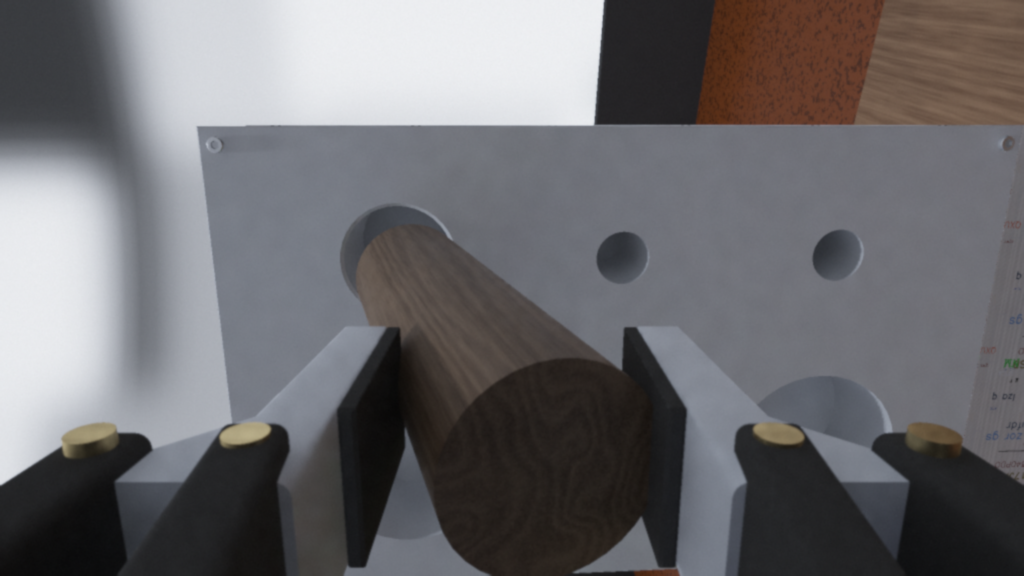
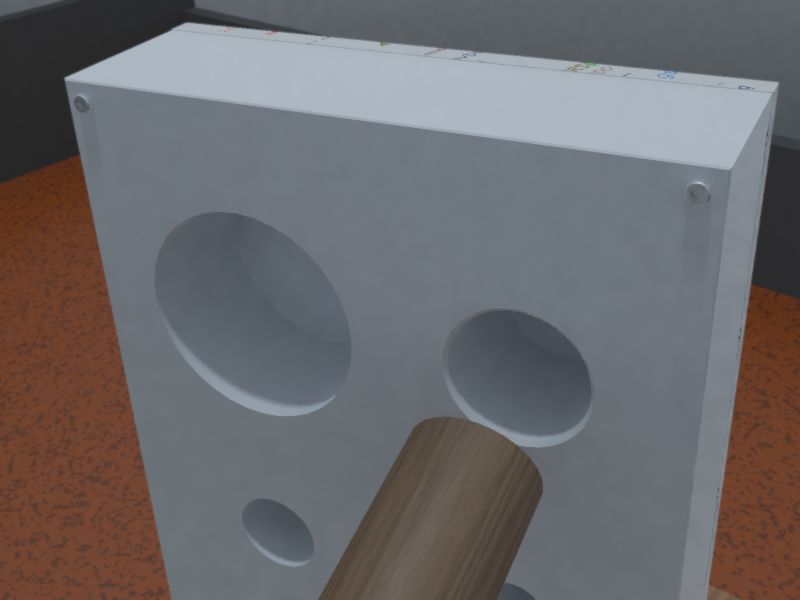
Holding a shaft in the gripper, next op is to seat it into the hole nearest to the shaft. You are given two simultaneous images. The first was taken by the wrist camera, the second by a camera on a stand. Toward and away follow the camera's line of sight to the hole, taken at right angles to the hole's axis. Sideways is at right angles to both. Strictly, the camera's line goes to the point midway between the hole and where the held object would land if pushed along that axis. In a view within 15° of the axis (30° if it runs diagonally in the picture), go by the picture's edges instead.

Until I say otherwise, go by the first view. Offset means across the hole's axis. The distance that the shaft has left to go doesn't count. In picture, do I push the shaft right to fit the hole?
No

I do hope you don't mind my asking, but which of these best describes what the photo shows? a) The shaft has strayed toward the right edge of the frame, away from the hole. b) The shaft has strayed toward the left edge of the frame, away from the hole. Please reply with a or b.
a

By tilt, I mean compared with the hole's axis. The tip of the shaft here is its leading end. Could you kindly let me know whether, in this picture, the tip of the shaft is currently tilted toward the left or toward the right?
The tip is tilted toward the left.

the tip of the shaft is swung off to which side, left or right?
left
